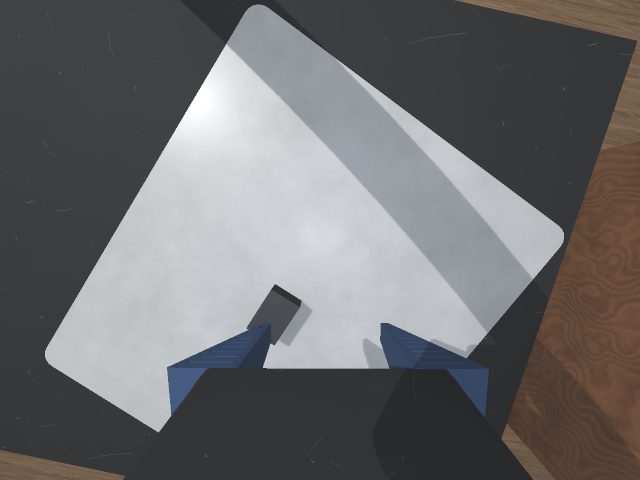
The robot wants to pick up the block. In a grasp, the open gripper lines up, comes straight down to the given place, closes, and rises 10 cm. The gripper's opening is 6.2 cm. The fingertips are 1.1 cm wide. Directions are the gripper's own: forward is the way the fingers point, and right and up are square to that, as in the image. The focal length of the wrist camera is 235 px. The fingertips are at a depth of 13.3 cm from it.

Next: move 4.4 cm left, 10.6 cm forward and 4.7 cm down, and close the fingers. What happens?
A finger hits the block on the way in.

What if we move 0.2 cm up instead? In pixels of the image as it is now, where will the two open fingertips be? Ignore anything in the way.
(270, 327) and (380, 327)

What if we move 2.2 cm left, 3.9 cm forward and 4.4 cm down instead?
(255, 361) and (337, 361)
